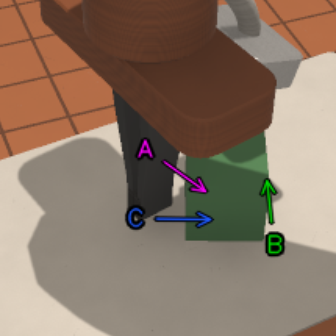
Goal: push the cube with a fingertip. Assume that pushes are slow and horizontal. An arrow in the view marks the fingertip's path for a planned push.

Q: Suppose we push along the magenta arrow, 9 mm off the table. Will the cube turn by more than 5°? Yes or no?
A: No
